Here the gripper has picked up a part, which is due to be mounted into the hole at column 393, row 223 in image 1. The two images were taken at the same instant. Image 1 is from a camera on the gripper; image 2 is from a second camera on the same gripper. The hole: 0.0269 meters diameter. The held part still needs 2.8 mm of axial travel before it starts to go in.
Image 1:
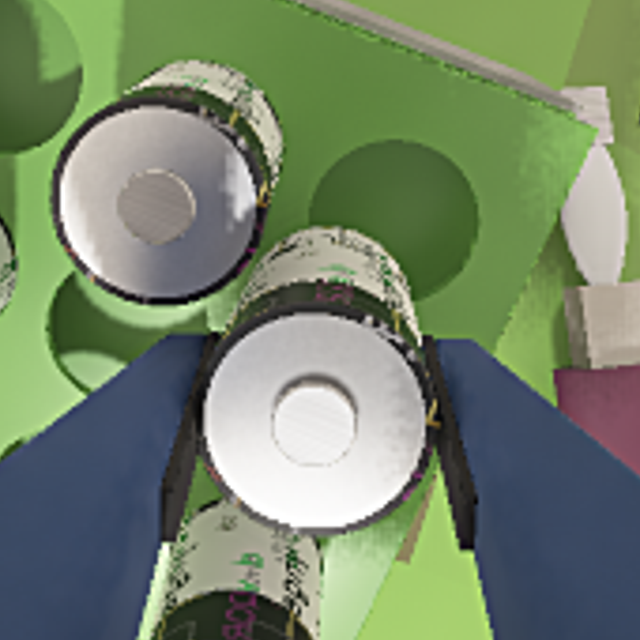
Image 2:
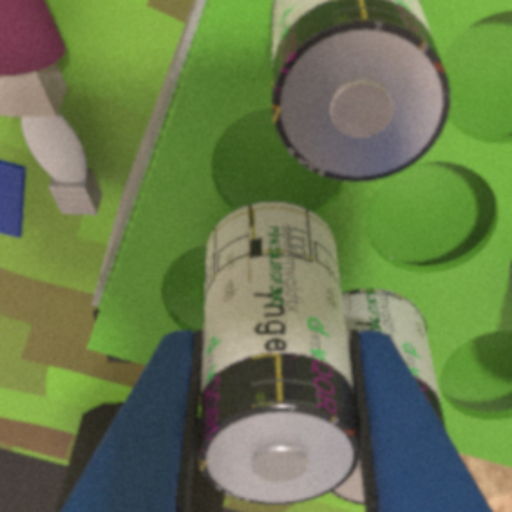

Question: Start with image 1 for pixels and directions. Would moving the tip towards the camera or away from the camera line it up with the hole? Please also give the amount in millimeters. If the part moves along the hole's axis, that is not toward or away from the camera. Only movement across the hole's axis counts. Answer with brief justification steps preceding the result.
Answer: Image 1: tip at (328, 308), hole at (393, 223)
Image 2: tip at (271, 251), hole at (224, 294)
Let g be the gap along the axis, d the offset away from image 1's camera, and s the offset to the right in image 1
s ≈ -11.7 mm
In image 1 it looks 10.4 mm out along the axis: 0.28 g + 0.95 d + 0.13 s = 10.4
In image 2 it looks -9.4 mm out along the axis: 0.61 g - 0.77 d + 0.17 s = -9.4
Solving: g = 2.7 mm, d = 11.8 mm
Final answer: 11.8 mm towards

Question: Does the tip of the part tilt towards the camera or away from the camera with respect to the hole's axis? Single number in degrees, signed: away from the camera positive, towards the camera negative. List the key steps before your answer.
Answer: Tip at (328, 308)
50 mm back along its center line: (314, 422)
If it were straight, that would be at (328, 474)
The difference has a component of 51.8 px towards the camera
At about 8.59 px/mm, that's 51.8 / 8.59 = 6.0 mm
Its tail end leans asin(6.0 / 50) = 7° that way, so its tip points away from the camera
Final answer: 7

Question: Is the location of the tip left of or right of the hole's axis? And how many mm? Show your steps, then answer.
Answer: Tip at (328, 308), hole at (393, 223)
Gap along the axis ≈ 2.8 mm
Pushed straight in, it lands at (327, 301)
Its miss has a component of 73.6 px left
Scale that way ≈ 6.32 px/mm
Offset = 73.6 / 6.32 = 11.6 mm
Final answer: 11.6 mm left
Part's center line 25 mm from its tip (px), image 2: (275, 343)
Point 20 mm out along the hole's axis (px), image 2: (219, 357)
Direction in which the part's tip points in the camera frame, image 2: [-0.03, -0.62, 0.79]
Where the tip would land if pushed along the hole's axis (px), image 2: (271, 243)

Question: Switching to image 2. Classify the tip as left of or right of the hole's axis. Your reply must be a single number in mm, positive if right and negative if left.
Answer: 9.3

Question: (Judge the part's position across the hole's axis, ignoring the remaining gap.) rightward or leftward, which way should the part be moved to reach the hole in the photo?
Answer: leftward

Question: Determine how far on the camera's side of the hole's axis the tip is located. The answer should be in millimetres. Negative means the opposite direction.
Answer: 13.7

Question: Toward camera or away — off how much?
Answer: 13.7 mm toward the camera.
